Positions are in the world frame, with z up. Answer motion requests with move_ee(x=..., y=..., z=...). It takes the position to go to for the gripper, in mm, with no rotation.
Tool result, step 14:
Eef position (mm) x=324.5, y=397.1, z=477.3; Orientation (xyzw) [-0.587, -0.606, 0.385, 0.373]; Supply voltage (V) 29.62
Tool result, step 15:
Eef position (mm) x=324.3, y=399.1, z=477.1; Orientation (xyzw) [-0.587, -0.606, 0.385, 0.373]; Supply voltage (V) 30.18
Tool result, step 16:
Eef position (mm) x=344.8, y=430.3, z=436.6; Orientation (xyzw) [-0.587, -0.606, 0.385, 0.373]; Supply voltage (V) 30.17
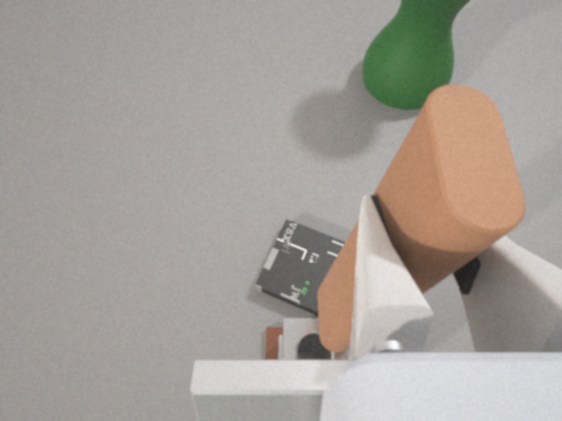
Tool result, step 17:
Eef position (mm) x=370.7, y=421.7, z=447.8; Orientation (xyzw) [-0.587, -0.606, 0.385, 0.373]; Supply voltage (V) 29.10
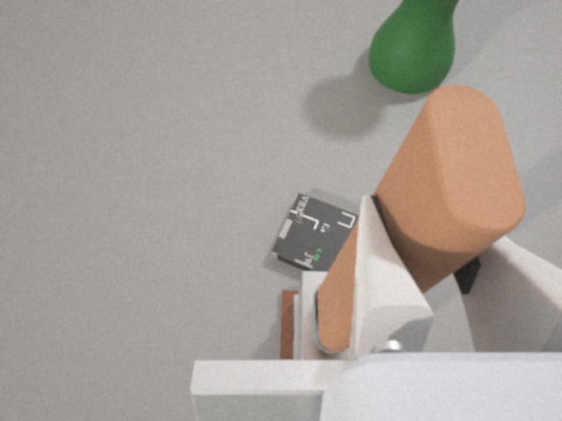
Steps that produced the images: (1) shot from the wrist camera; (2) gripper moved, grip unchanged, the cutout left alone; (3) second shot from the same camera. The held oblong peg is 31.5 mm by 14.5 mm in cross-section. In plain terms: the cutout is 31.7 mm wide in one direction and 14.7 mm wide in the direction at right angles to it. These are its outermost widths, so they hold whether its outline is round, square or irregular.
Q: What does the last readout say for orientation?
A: [-0.587, -0.606, 0.385, 0.373]

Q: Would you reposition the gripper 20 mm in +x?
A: move_ee(x=390.7, y=421.7, z=447.8)

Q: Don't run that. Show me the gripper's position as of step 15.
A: x=324.3, y=399.1, z=477.1
